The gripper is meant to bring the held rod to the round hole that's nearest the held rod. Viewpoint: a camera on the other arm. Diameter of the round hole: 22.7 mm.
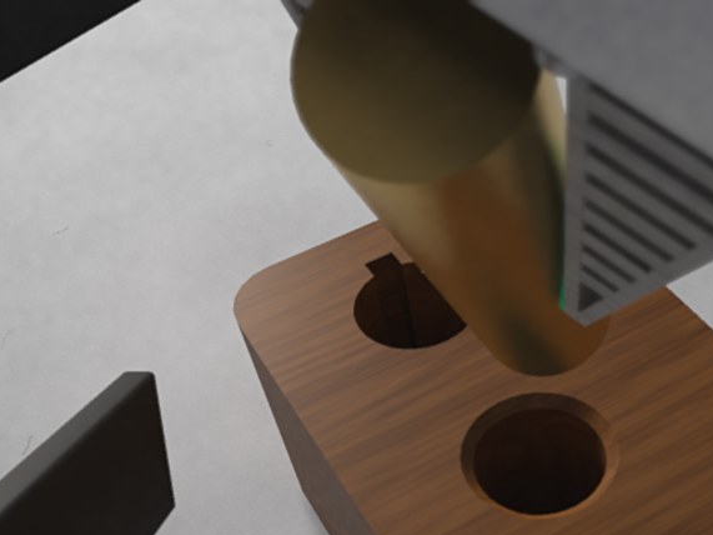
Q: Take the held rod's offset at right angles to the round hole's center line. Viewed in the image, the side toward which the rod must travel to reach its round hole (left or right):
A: Left
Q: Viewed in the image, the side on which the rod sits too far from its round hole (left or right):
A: Right
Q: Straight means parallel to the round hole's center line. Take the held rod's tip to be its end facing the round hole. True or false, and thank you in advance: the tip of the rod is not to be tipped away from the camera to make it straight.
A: True
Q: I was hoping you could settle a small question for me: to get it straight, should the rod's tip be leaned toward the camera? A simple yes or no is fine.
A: Yes
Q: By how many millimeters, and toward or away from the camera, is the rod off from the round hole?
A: 9.2 mm away from the camera.
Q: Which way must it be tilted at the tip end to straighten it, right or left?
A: left
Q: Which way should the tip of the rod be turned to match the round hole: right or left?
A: Left
